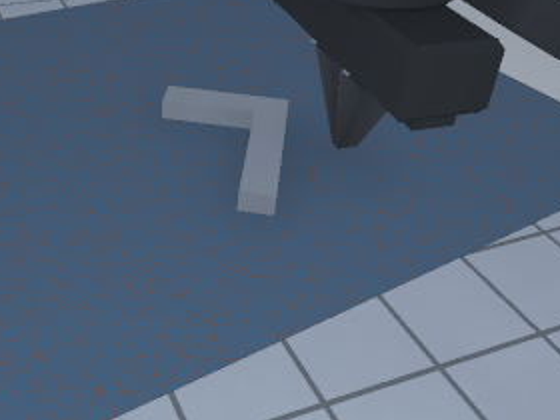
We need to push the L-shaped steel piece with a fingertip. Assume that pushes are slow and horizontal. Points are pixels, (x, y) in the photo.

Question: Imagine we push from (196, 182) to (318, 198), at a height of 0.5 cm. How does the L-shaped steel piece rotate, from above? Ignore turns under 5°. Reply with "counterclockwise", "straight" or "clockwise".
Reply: counterclockwise
